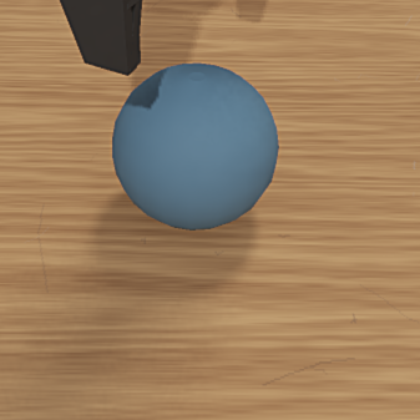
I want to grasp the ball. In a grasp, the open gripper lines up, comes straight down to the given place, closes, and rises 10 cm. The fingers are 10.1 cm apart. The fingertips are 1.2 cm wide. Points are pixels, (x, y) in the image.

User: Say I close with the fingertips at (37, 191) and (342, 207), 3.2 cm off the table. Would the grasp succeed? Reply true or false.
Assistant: false
